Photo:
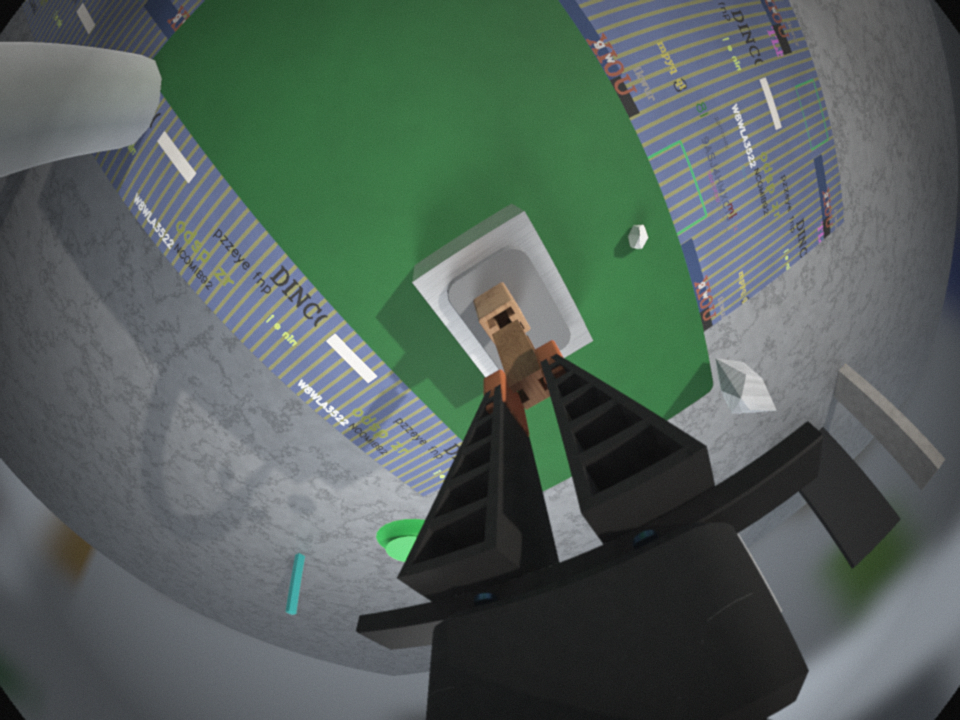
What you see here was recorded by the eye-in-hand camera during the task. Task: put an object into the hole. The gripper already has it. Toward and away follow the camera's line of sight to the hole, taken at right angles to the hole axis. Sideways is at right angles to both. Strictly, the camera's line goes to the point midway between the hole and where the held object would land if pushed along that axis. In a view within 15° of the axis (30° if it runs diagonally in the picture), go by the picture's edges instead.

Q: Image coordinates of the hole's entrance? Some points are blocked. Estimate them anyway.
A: (505, 325)

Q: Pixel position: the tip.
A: (511, 337)

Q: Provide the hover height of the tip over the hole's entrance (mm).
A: 14

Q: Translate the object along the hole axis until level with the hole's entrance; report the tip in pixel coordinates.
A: (506, 325)

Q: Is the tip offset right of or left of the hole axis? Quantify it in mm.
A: 1 mm right
